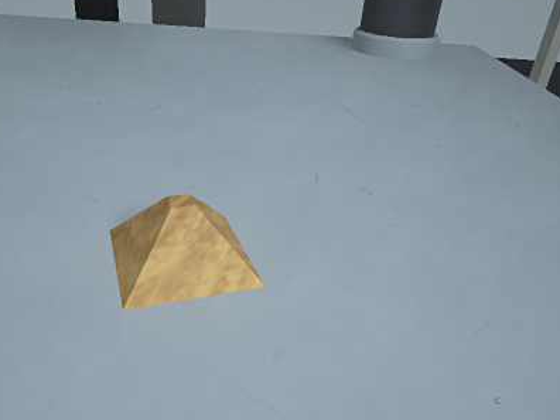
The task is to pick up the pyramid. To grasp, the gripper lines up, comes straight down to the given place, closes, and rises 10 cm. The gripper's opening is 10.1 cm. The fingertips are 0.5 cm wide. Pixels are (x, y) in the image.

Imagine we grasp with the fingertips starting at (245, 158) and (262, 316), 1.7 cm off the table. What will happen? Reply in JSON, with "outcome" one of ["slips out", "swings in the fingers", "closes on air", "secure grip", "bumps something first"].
{"outcome": "closes on air"}
